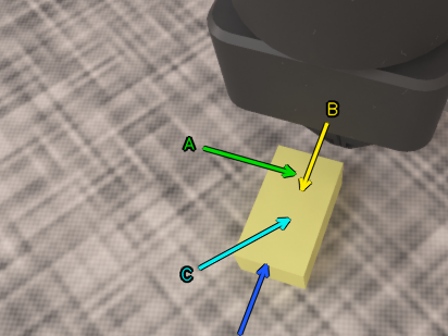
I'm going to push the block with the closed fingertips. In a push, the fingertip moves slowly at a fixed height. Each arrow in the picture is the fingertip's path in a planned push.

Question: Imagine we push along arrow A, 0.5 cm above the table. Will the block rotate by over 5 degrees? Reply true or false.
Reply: true
